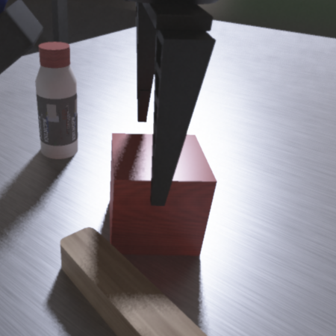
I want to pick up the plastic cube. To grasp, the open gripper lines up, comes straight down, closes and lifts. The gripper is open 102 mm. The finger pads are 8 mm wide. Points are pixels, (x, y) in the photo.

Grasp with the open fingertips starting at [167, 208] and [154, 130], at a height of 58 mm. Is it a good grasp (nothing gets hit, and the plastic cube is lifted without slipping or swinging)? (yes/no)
yes
